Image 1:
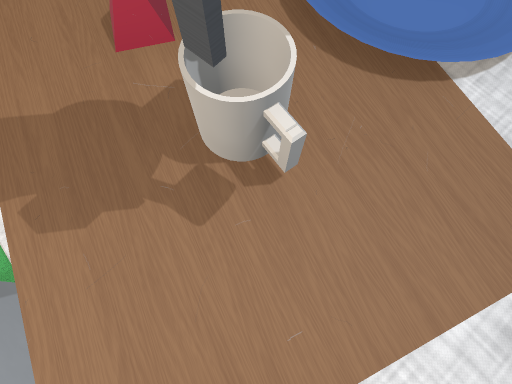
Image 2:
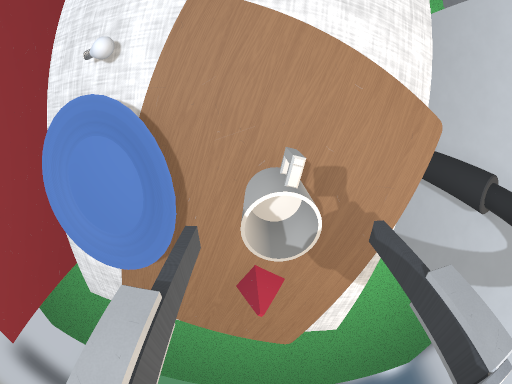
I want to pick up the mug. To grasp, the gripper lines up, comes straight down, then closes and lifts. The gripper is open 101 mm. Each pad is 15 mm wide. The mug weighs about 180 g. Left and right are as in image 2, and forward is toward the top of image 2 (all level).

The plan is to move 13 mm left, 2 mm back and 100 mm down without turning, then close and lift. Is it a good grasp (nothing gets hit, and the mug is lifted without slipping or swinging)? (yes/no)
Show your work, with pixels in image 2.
Open fingertips: (211, 181) and (311, 180)
Their height above the table: 37 mm
Way in: clear.
The fingers overlap it by 40 mm from their tips.
Width at the pads: 11 mm
Once gripped, the pads press on it head-on.
Weight: about 180 g
Center of mass: (278, 203), 26 mm horizontally from the middle of where it's gripped
The pads can hold that.
Answer: yes

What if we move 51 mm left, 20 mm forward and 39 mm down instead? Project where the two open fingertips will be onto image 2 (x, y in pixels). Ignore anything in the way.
(146, 181) and (283, 178)

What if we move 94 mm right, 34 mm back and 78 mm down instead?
(319, 220) and (399, 215)

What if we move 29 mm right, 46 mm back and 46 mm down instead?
(253, 251) and (362, 245)

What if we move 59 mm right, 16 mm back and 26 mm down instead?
(295, 234) and (408, 225)
